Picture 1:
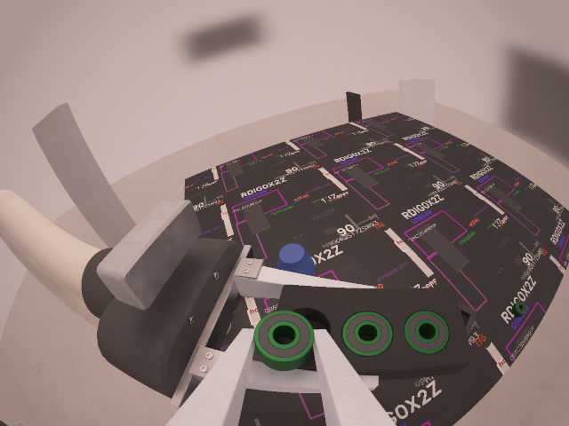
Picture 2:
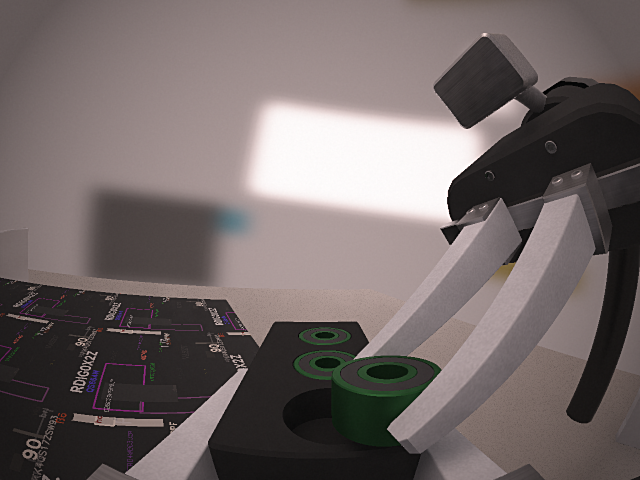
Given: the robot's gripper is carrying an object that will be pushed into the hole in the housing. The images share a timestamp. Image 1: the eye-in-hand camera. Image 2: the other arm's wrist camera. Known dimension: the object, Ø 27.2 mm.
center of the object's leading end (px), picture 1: [283, 346]
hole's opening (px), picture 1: [304, 329]
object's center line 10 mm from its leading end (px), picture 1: [284, 337]
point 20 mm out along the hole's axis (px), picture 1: [301, 309]
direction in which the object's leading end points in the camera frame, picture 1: [0.00, 0.83, 0.56]
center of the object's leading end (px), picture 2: [384, 416]
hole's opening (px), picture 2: [332, 412]
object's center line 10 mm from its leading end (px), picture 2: [386, 382]
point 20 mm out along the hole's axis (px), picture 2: [334, 350]
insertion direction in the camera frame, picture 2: [0.00, 1.00, 0.00]
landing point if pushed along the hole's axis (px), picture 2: [383, 425]
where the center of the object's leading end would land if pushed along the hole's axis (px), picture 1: [284, 348]
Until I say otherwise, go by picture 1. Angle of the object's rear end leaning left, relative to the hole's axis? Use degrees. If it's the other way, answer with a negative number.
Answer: -7
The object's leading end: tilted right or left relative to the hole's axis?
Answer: left
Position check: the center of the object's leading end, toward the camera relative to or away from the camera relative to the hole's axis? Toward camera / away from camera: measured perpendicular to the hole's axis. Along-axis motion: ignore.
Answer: toward
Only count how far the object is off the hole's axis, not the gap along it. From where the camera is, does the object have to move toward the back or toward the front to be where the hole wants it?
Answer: back
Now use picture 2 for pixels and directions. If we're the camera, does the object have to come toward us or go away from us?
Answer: away from us
